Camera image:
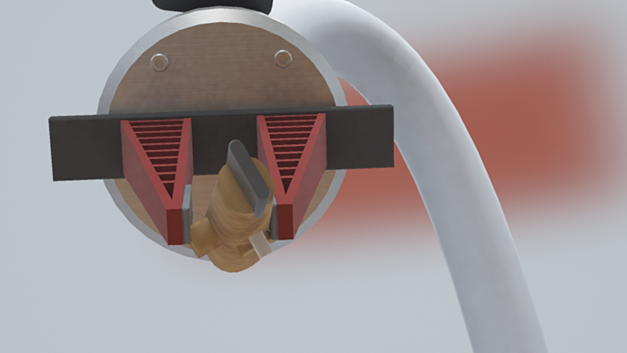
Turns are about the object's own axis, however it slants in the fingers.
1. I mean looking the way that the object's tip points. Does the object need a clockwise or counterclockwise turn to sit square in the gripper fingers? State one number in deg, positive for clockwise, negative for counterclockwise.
-27
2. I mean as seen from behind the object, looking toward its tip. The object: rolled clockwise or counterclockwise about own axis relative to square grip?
clockwise
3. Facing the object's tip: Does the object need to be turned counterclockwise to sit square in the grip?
no
